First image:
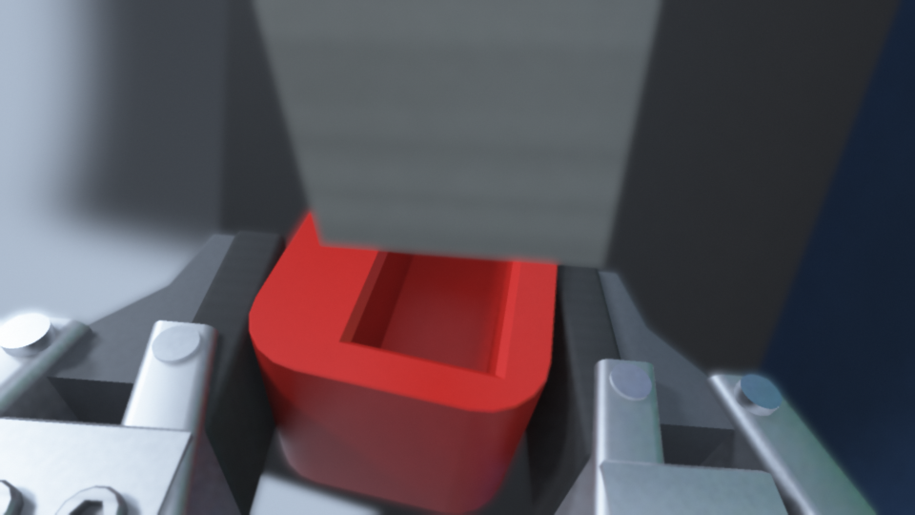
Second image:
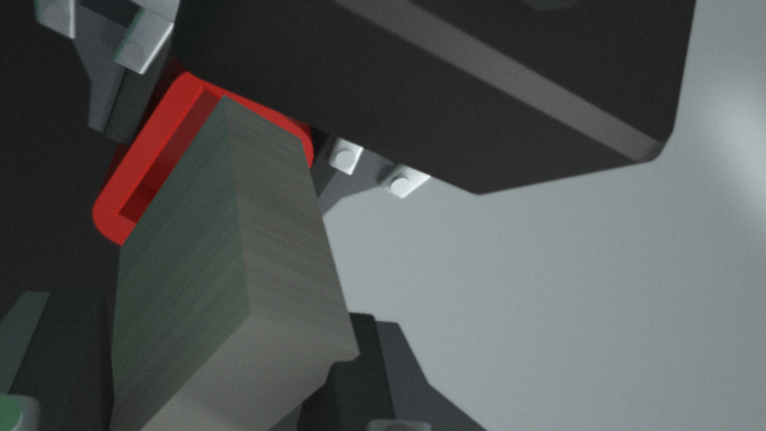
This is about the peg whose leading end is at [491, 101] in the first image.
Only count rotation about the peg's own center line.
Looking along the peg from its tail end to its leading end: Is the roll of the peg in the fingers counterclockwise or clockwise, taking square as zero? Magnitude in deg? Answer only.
clockwise, 28°

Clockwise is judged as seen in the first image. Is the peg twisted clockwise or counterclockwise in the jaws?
clockwise
